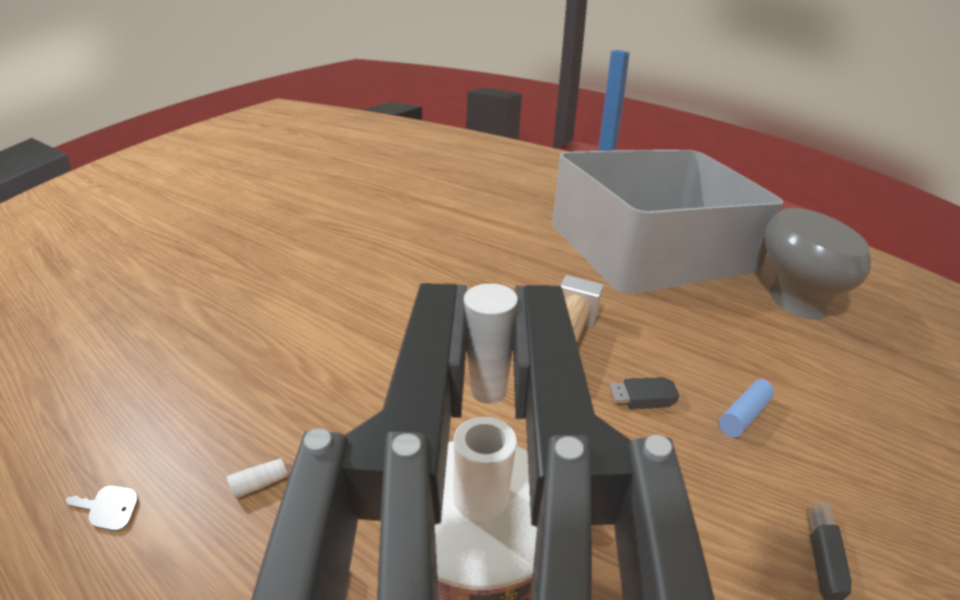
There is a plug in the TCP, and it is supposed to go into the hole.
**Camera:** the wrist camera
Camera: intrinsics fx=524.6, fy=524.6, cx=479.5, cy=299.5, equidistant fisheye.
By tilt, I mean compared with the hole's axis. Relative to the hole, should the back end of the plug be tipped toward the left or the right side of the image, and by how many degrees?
Toward the right side, 2 degrees
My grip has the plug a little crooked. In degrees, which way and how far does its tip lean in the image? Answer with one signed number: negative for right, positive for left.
-2°
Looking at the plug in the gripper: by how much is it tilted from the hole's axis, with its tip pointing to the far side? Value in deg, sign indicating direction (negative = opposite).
0
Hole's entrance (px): [485, 438]
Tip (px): [488, 391]
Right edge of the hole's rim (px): [505, 440]
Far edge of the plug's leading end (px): [489, 378]
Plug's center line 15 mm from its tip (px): [489, 347]
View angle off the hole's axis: 41°
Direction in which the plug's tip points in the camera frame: [0.00, 0.82, 0.57]
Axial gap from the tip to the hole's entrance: 0.0193 m
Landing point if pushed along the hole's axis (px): [485, 438]
